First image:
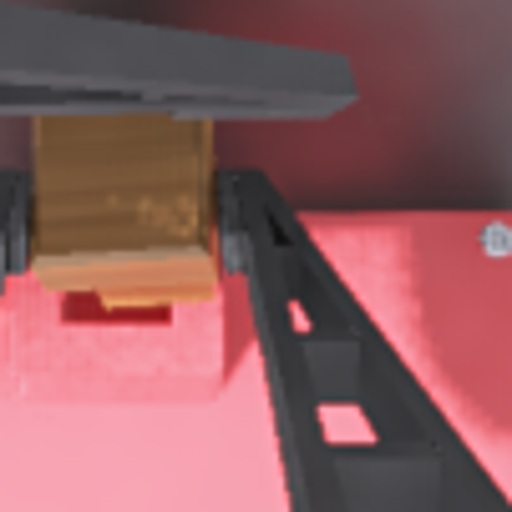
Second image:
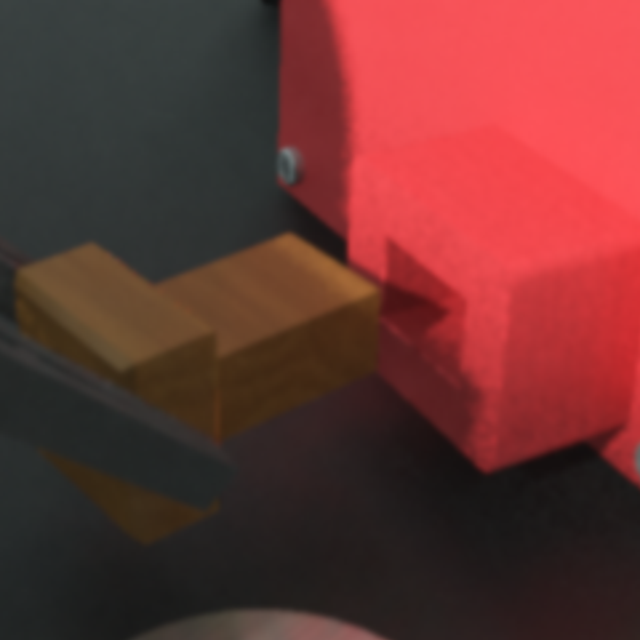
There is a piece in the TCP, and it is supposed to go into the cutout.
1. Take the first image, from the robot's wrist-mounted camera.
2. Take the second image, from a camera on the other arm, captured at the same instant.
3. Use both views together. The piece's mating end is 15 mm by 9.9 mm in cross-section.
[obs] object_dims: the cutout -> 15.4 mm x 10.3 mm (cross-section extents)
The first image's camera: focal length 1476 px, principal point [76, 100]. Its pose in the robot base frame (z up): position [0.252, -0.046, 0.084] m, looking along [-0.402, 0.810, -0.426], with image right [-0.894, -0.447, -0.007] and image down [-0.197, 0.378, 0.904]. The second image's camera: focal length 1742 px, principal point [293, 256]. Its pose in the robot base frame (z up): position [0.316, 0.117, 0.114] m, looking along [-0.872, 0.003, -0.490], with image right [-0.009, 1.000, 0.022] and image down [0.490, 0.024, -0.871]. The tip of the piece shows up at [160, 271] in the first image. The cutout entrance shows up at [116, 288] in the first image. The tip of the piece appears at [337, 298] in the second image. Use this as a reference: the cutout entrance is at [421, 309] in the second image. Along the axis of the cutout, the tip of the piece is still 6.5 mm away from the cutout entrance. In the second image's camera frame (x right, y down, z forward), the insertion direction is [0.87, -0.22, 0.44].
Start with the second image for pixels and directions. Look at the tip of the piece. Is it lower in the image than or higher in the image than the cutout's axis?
higher
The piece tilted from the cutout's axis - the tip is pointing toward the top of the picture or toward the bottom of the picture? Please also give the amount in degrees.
up, 6°
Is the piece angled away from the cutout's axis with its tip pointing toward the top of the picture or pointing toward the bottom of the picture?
up
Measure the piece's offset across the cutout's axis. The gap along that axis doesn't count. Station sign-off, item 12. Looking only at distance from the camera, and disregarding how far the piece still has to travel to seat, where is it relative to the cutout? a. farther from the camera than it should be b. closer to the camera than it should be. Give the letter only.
a
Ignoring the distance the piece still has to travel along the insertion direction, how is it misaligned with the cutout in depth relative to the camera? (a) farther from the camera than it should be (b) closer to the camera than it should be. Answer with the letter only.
a
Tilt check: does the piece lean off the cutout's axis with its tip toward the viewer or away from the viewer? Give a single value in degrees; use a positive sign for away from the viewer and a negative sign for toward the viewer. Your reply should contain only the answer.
6
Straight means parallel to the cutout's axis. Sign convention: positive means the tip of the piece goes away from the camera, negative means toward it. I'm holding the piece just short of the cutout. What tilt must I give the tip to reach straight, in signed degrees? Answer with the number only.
-6
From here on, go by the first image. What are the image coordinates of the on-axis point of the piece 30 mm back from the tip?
[121, 187]
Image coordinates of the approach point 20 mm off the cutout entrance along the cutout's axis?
[111, 241]
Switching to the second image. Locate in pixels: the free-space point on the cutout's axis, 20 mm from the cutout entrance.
[254, 356]
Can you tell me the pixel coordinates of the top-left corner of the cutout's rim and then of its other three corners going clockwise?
[384, 235], [465, 300], [458, 386], [380, 317]
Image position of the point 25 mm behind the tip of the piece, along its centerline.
[142, 380]
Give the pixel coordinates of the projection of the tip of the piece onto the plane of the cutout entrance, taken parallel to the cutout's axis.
[389, 284]
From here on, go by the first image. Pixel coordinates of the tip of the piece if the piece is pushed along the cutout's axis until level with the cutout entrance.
[161, 286]
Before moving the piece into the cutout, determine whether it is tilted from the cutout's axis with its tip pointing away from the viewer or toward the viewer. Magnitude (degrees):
toward, 2°
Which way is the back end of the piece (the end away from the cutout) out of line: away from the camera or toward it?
Away from the camera
